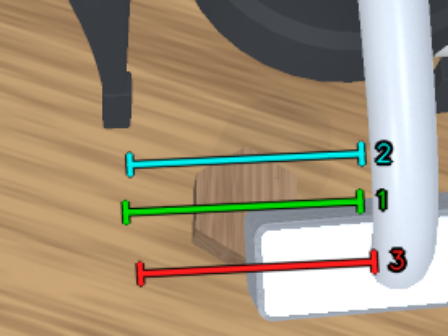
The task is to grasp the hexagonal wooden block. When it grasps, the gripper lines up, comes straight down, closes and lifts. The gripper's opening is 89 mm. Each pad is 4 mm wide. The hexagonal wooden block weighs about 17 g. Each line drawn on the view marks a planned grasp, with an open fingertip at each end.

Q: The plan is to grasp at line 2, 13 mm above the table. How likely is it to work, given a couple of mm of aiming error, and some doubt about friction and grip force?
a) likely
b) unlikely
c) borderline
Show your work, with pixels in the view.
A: Open fingertips: (129, 164) and (361, 153)
Way in: clear.
The fingers overlap it by 9 mm from their tips.
They meet a corner or a slope.
That's too steep for friction to hold.
Answer: b
